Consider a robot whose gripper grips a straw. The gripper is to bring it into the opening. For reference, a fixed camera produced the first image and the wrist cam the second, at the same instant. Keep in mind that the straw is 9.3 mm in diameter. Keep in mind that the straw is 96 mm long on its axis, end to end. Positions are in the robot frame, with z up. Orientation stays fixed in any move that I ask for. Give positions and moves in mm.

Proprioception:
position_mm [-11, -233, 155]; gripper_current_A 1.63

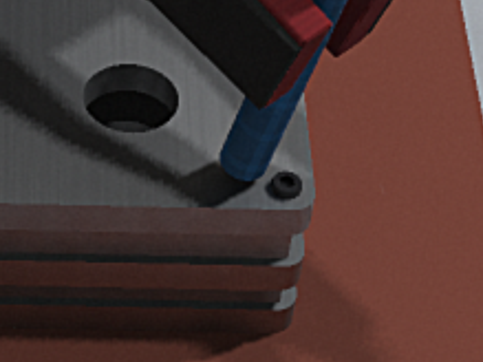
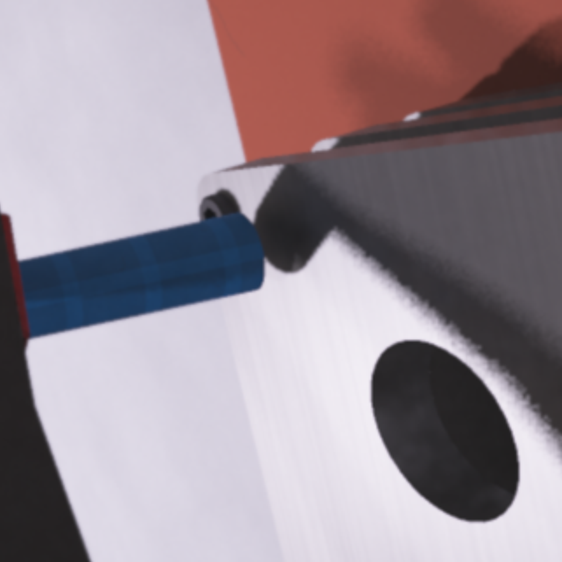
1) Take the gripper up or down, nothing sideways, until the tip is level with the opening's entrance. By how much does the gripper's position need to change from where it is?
[0, 0, -3]
